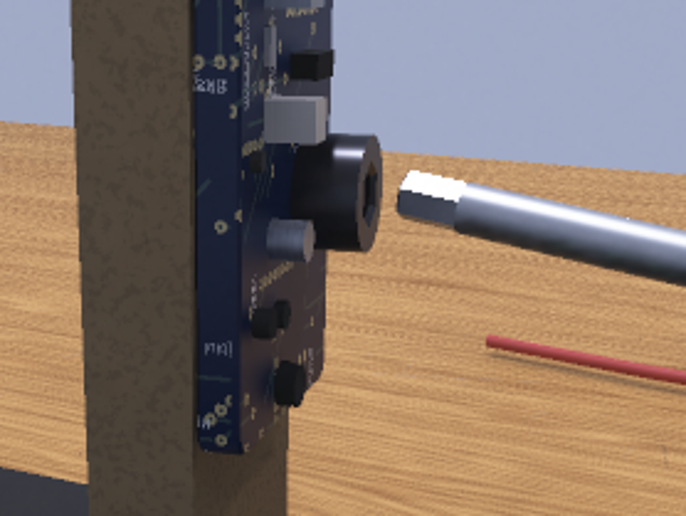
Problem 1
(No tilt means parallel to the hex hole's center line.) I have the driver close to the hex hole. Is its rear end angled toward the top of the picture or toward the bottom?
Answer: Bottom

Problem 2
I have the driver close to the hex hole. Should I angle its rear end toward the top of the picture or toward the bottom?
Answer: Top

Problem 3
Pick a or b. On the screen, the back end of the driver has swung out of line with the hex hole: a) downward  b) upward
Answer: a

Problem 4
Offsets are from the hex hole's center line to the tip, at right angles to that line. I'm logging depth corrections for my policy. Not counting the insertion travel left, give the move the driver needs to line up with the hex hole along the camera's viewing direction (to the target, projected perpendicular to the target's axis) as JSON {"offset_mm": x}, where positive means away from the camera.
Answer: {"offset_mm": -2.8}

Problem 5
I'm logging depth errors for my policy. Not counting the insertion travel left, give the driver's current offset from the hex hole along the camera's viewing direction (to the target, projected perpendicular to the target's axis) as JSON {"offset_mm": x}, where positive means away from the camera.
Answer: {"offset_mm": 2.8}

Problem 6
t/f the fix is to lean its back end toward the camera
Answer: false

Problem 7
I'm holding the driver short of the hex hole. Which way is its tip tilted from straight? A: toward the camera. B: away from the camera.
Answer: B
